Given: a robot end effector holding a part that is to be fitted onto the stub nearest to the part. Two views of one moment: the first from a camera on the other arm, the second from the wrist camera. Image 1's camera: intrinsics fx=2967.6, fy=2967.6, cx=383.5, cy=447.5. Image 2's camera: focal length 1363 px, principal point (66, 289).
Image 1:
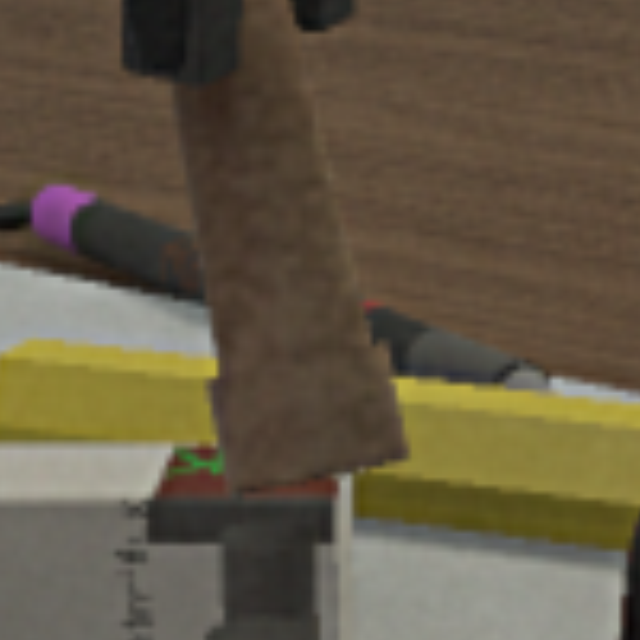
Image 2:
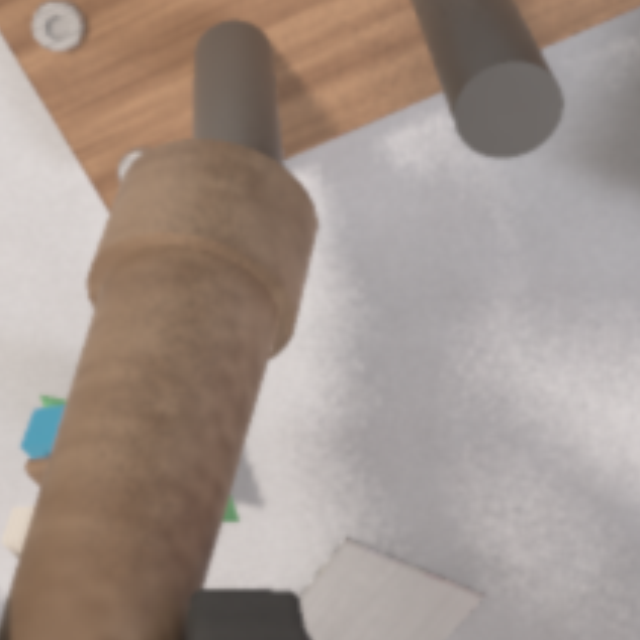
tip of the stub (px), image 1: (267, 535)
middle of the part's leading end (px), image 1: (319, 478)
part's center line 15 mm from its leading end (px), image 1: (279, 279)
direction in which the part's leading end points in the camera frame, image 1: [0.20, 0.98, -0.02]
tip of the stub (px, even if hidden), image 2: (239, 224)
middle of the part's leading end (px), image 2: (217, 209)
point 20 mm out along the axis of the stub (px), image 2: (246, 388)
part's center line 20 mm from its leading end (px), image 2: (147, 449)
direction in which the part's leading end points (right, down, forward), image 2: [0.28, -0.75, 0.60]
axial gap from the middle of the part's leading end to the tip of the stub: 4.5 mm
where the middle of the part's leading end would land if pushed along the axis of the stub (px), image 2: (217, 178)
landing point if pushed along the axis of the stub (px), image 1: (321, 535)
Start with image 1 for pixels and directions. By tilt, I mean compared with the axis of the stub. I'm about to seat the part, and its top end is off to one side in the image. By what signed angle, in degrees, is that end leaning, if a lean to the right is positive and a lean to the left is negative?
-9°
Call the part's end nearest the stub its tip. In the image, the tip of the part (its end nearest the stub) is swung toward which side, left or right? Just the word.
right
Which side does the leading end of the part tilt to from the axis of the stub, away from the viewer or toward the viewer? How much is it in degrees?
19° toward
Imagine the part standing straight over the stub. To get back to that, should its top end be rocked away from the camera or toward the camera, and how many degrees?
Toward the camera, 19 degrees.
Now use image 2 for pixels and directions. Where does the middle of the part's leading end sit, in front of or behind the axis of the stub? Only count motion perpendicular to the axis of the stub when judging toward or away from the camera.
in front
